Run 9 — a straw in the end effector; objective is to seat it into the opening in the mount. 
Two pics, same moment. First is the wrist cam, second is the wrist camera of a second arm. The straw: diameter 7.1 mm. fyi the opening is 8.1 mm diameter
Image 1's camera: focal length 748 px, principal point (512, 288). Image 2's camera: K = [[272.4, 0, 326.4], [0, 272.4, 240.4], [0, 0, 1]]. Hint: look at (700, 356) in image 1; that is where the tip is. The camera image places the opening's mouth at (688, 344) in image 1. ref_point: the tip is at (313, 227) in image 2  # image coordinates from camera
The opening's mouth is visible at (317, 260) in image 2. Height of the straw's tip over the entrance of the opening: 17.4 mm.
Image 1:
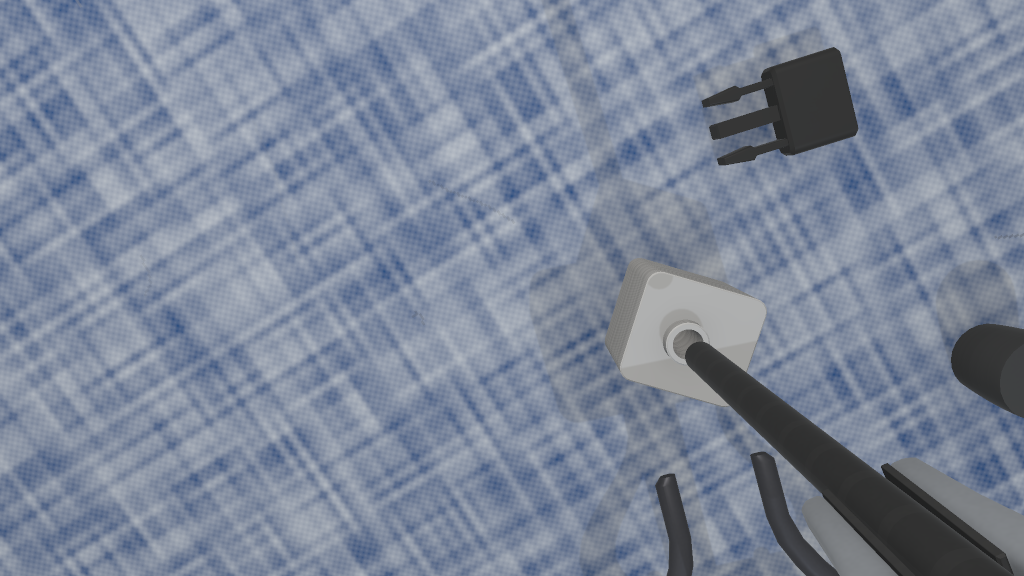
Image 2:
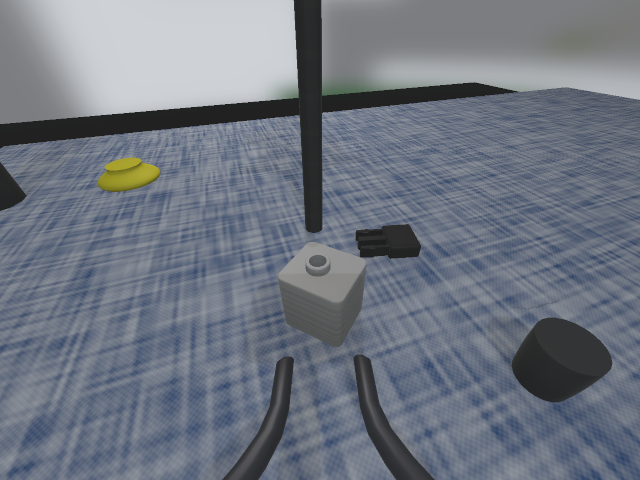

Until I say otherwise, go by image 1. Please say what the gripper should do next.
Move the straw 1.3 mm to the right and 1.2 mm toward the bottom of the picture. Then guide it straight in.
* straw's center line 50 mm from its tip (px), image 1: (778, 423)
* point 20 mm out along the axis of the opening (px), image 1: (708, 363)
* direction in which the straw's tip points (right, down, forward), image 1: [-0.02, -0.14, 0.99]
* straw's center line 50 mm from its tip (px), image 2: (310, 93)
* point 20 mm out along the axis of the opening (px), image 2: (316, 224)
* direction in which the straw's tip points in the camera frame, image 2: [-0.01, 0.78, 0.62]
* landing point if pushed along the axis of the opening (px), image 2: (315, 258)
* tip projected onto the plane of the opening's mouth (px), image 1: (683, 340)
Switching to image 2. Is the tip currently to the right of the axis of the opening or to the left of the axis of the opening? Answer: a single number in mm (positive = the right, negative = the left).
-1.0
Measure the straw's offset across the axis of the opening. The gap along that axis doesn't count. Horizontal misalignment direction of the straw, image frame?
left
